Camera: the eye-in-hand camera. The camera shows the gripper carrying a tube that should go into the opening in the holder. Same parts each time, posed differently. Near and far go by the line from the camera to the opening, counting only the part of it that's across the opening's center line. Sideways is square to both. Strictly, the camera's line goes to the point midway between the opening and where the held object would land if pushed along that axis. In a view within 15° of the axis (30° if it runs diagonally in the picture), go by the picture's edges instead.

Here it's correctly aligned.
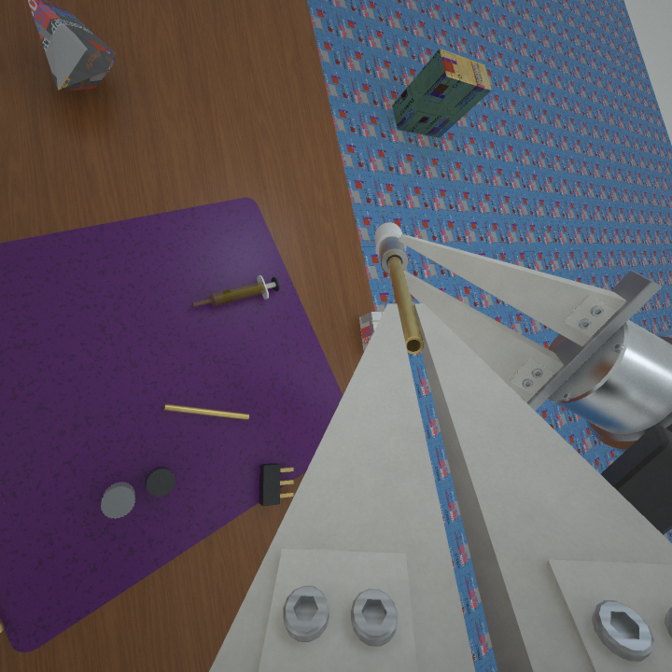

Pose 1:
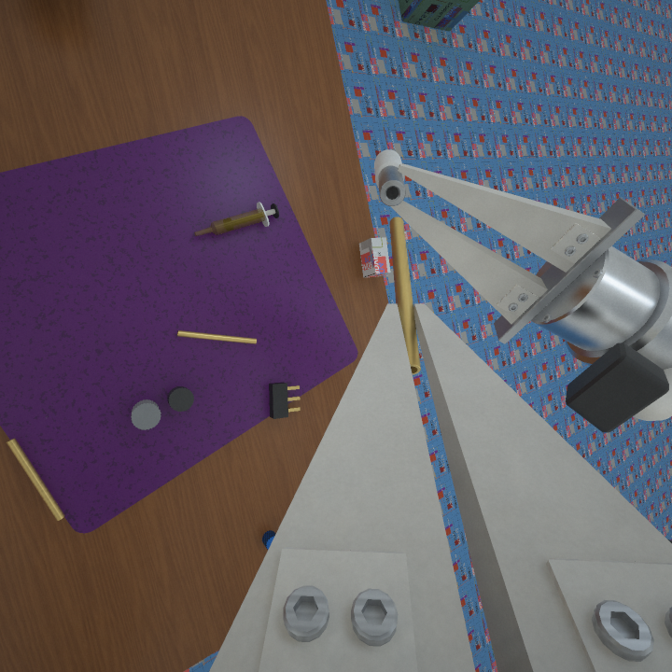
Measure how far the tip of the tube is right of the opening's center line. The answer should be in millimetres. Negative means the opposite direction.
-0.4
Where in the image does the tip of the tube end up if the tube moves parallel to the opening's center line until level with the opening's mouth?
(392, 197)
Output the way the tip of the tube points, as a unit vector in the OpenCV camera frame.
[0.04, -0.78, 0.62]

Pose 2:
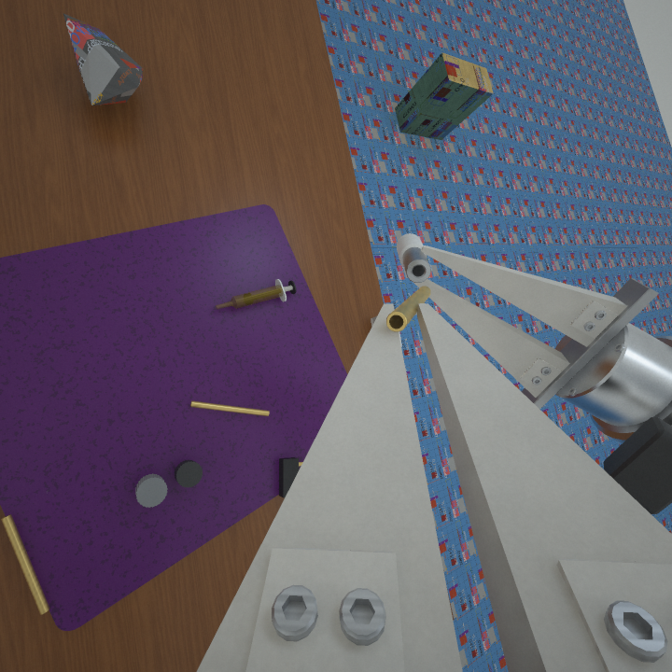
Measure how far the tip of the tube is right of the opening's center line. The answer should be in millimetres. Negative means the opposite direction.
-0.9
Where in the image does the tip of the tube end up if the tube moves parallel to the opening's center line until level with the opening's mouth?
(418, 275)
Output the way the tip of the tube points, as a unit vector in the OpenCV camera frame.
[0.32, -0.22, 0.92]

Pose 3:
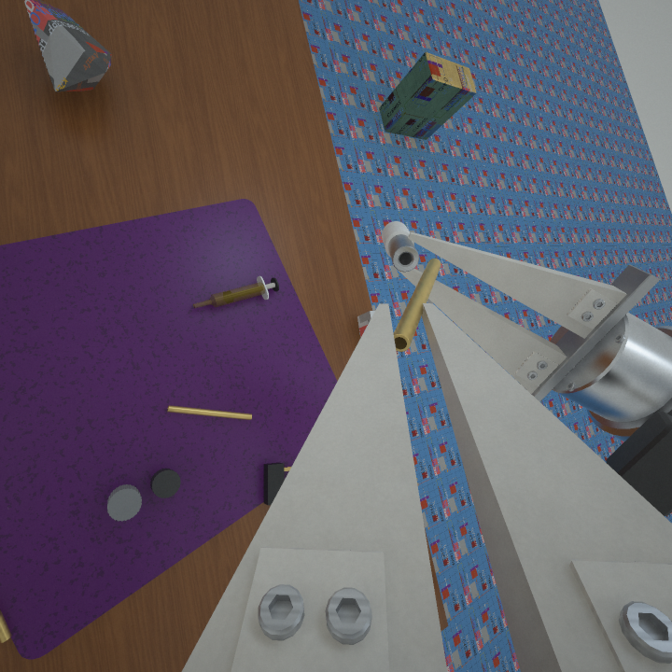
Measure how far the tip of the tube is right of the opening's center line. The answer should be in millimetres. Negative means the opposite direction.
10.6
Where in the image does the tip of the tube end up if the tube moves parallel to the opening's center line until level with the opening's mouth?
(430, 258)
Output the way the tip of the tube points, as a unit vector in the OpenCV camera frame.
[0.35, -0.46, 0.82]

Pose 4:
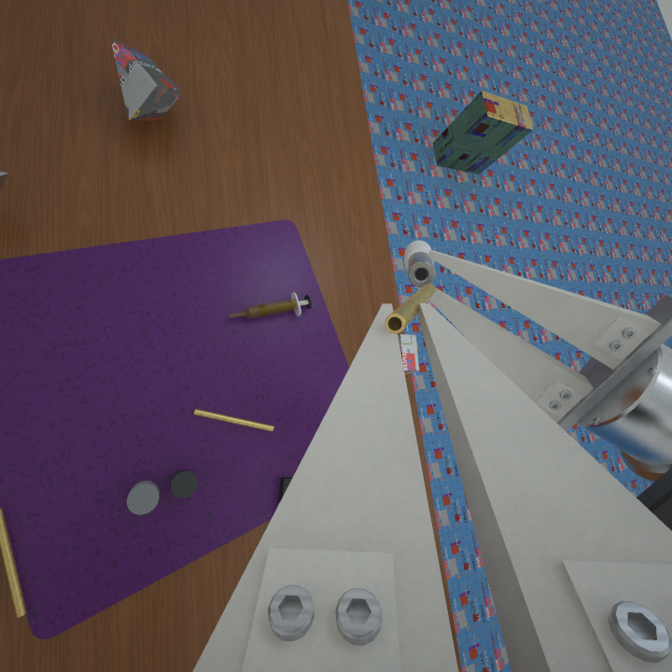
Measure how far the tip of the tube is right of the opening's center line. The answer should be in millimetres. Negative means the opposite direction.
2.5
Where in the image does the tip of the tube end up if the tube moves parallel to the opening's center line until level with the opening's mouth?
(428, 285)
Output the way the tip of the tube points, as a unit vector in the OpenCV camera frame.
[0.35, -0.24, 0.90]
